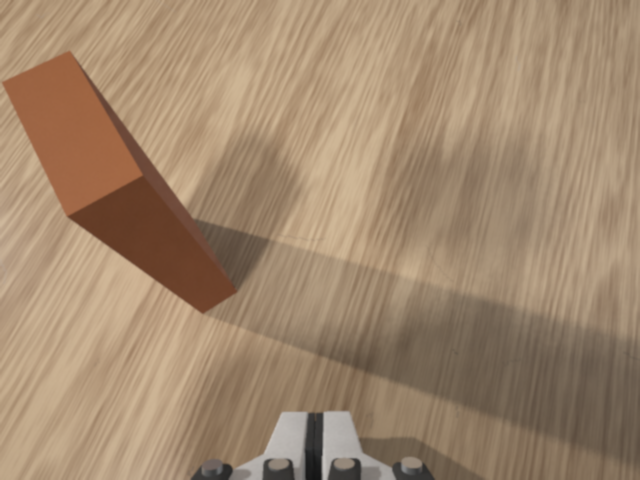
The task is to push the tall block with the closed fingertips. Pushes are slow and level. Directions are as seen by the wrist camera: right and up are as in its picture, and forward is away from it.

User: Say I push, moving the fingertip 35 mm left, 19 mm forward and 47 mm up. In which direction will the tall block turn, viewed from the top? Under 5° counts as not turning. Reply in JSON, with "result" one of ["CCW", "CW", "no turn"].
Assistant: {"result": "no turn"}
